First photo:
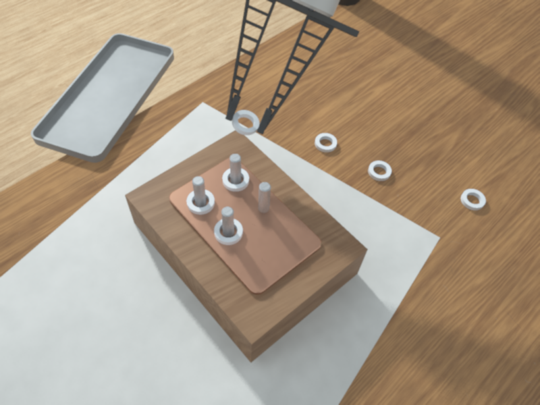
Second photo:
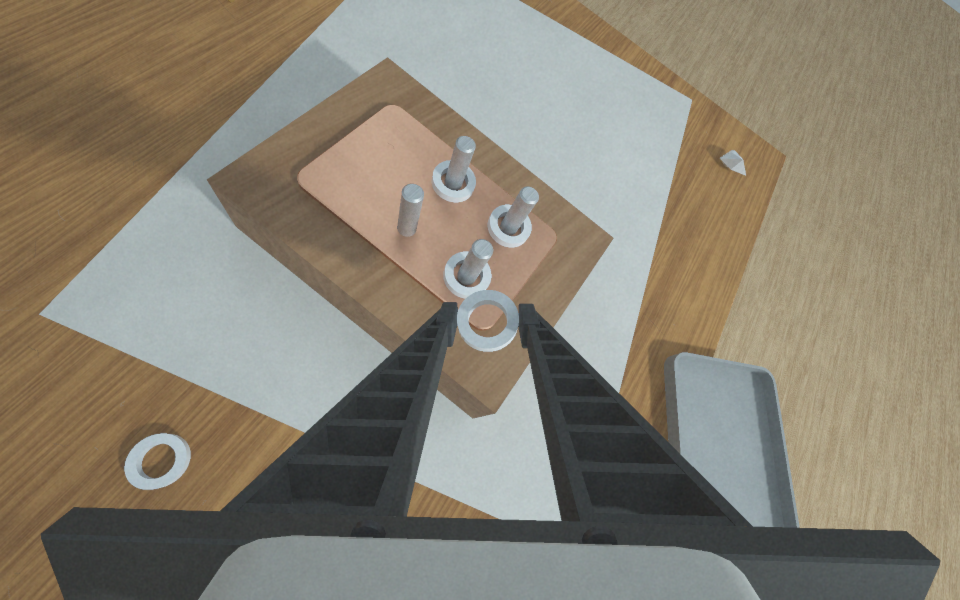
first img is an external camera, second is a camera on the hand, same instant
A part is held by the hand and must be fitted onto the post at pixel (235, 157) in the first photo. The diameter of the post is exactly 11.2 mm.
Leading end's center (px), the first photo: (244, 124)
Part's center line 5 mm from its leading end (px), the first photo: (246, 121)
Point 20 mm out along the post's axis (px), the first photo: (235, 143)
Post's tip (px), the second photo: (483, 248)
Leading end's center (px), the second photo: (487, 322)
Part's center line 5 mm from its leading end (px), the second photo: (487, 318)
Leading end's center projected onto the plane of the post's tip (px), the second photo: (484, 325)
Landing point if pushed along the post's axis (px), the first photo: (244, 128)
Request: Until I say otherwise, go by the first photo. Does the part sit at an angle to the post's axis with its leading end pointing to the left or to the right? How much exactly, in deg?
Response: Left, 14°
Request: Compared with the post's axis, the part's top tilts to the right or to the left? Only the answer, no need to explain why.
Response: Right
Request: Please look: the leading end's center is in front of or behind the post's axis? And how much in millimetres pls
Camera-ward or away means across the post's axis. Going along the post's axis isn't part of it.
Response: Behind, 38.9 mm
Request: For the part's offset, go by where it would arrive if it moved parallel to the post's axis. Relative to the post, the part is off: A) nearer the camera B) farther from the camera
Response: B
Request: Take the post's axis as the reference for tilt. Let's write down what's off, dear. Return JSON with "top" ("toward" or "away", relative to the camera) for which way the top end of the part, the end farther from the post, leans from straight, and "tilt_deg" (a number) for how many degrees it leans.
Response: {"top": "toward", "tilt_deg": 7}
